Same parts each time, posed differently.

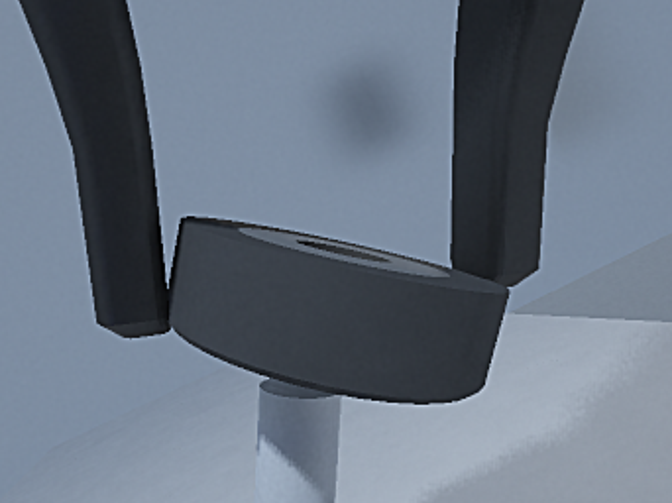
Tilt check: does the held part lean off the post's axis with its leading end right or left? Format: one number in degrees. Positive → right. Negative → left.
-9

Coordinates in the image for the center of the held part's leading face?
(321, 345)

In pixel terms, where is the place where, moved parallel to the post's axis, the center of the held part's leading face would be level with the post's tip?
(318, 401)

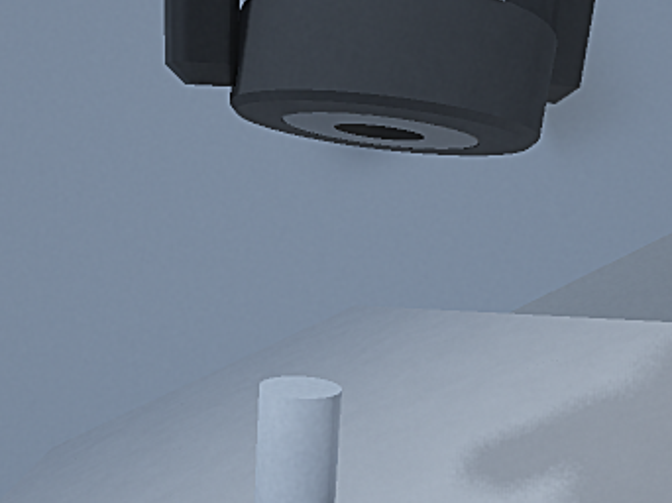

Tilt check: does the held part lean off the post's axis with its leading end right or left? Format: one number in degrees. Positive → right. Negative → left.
-5

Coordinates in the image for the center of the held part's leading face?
(378, 132)

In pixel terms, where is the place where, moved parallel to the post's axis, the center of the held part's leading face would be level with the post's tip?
(362, 387)

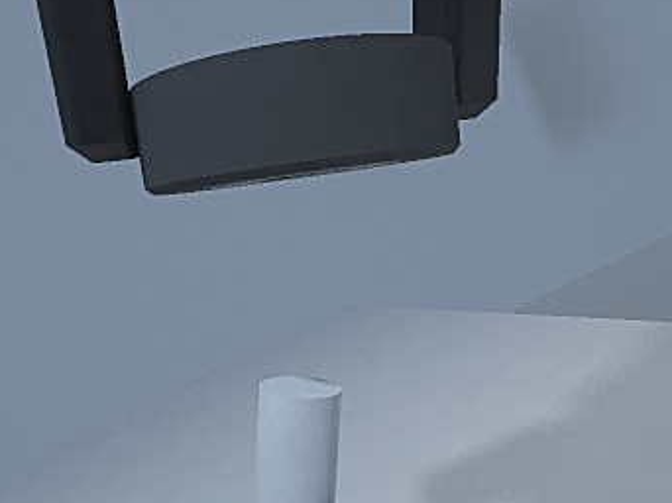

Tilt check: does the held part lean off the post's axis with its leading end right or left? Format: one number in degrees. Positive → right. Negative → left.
+11

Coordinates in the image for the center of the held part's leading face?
(302, 175)

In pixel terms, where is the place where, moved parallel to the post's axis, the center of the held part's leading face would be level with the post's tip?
(291, 389)
